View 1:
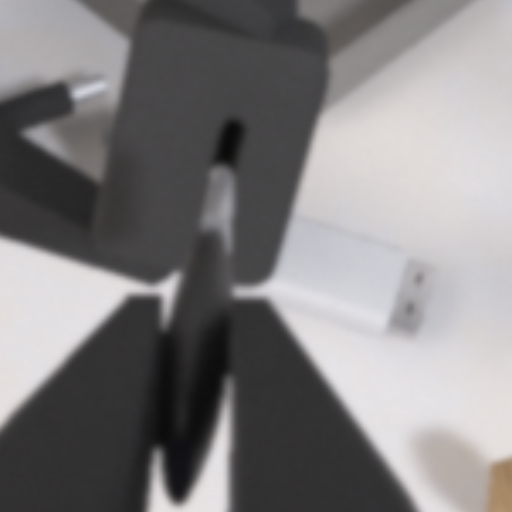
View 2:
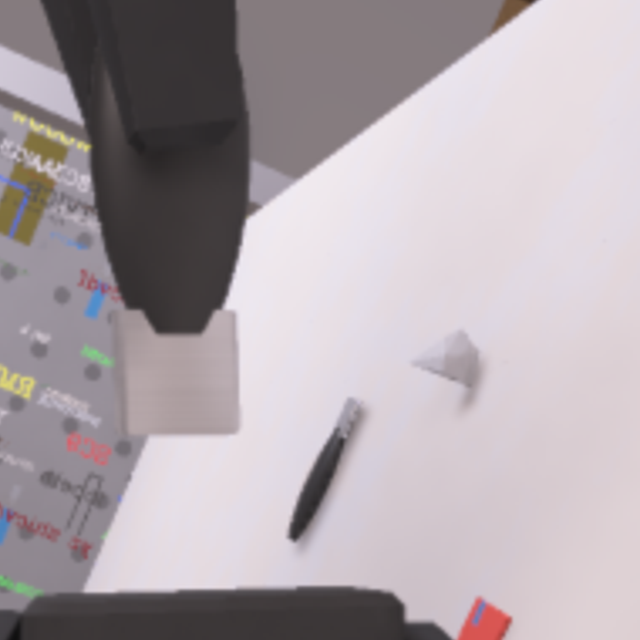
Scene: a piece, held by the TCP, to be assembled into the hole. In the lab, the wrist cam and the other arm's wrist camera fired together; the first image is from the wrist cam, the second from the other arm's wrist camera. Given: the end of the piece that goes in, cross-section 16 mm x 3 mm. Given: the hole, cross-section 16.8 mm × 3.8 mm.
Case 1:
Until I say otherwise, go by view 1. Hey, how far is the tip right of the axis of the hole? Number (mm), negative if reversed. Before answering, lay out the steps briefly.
Tip at (221, 213), hole at (224, 166)
Gap along the axis ≈ 19.4 mm
Pushed straight in, it lands at (228, 156)
Its miss has a component of 2.8 px right
Scale that way ≈ 6.42 px/mm
Offset = 2.8 / 6.42 = 0.4 mm
Final answer: 0.4
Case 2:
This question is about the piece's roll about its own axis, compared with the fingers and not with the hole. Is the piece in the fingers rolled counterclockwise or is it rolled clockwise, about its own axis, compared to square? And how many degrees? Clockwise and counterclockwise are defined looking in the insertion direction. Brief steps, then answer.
Across its tip, its midline runs from (211, 213) to (231, 214)
Square in the fingers, that would run from (211, 213) to (231, 214)
So it's rolled about 0°
Final answer: 0°
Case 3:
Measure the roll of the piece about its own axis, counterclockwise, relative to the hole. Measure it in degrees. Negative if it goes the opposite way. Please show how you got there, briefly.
Across its tip, its midline runs from (211, 213) to (231, 214)
Matched to the hole, that would run from (211, 211) to (231, 216)
So it's rolled about 12° counterclockwise
Final answer: 12
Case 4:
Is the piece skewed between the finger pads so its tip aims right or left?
Right
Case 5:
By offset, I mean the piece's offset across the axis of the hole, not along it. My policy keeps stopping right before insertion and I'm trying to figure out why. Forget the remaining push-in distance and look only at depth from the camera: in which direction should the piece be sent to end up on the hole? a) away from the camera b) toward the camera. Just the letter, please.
a
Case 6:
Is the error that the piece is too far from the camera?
No
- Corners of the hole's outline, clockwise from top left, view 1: (223, 117), (247, 122), (224, 214), (201, 208)
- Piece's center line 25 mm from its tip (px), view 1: (206, 303)
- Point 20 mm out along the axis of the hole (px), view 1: (216, 227)
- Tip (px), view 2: (178, 435)
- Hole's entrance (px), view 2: (199, 592)
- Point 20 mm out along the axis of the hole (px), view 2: (194, 429)
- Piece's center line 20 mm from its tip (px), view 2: (174, 272)
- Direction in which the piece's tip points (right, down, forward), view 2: [0.03, 1.00, 0.02]
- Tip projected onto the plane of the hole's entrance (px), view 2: (182, 592)
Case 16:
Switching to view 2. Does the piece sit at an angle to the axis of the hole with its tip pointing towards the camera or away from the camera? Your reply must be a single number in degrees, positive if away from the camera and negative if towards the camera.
1
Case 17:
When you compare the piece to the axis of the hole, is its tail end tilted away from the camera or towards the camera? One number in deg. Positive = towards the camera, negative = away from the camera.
1
